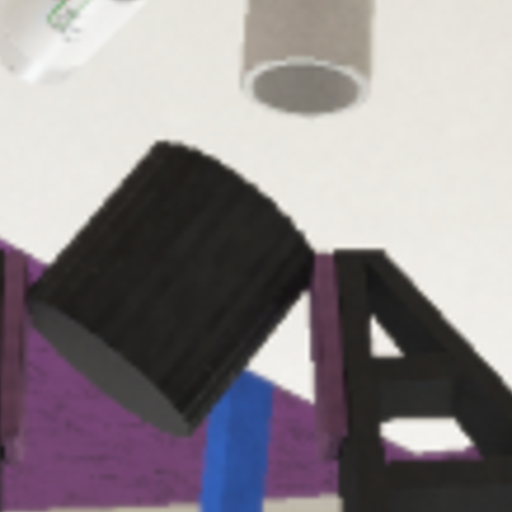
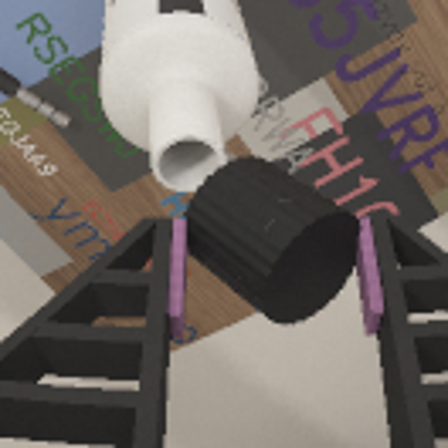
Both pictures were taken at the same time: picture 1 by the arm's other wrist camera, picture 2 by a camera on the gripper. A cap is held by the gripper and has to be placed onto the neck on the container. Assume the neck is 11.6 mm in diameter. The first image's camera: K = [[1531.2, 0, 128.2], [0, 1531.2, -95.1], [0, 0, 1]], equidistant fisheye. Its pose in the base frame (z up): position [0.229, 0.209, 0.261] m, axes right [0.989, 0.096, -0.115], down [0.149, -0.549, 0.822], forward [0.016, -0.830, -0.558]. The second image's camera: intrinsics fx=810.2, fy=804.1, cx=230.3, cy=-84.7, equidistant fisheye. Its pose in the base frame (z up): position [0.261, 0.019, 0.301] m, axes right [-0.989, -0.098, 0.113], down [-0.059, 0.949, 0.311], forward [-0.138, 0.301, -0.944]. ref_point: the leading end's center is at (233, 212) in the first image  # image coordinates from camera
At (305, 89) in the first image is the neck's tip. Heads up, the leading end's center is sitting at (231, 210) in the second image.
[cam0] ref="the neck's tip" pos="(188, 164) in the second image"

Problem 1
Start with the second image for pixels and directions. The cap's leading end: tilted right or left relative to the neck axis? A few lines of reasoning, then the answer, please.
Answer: Leading end at (231, 210)
10 mm back along its center line: (278, 243)
If it were straight, that would be at (240, 256)
The difference has a component of 39.8 px right
At about 7.53 px/mm, that's 39.8 / 7.53 = 5.3 mm
Its back end leans asin(5.3 / 10) = 32° that way, so its leading end points left
Answer: left

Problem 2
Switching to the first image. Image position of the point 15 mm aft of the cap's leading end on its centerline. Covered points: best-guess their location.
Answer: (121, 348)

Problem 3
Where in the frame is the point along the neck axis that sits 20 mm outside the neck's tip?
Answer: (289, 306)

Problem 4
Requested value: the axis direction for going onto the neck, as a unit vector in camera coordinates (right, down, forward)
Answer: [0.12, -0.82, 0.56]

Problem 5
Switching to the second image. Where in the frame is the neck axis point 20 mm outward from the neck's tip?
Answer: (199, 249)

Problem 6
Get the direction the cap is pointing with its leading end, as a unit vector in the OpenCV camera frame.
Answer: [-0.62, -0.21, 0.75]

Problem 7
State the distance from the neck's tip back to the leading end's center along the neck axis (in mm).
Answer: 12.1 mm

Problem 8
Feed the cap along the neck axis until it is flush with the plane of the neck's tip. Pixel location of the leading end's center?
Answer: (222, 161)

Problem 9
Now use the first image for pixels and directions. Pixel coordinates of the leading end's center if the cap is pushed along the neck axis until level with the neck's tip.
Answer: (245, 84)
